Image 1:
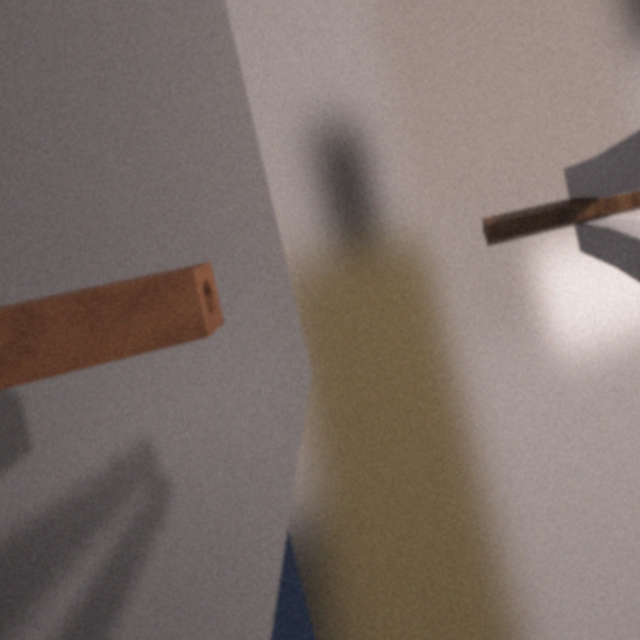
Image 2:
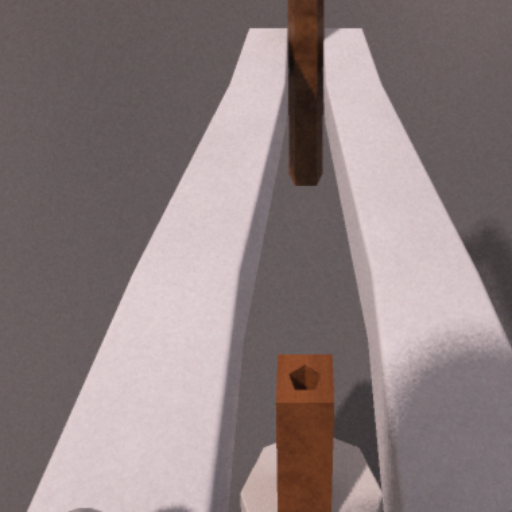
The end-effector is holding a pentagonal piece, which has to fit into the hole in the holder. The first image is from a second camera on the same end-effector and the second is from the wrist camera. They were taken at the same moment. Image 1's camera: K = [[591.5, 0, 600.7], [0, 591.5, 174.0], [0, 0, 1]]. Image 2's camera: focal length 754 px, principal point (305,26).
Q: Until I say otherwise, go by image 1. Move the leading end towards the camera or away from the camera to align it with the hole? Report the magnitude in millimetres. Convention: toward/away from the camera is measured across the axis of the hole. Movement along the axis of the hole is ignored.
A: 0 mm
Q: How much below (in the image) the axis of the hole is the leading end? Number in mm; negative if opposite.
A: 0
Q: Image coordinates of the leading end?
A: (485,232)
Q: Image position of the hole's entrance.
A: (209,297)
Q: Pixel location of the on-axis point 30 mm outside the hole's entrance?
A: (343,266)
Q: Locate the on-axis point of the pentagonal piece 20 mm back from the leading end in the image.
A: (552,217)
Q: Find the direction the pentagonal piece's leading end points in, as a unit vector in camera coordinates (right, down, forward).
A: [-0.91, 0.20, -0.37]
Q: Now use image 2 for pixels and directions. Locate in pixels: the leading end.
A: (305,177)
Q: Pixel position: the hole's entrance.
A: (305,377)
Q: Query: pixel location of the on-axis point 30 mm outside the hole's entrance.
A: (305,295)
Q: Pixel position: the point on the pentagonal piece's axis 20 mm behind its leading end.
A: (305,106)
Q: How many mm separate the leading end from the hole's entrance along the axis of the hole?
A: 68 mm
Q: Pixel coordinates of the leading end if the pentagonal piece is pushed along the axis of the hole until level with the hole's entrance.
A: (304,377)
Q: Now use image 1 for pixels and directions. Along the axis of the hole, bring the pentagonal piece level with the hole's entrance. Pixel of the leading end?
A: (209,296)
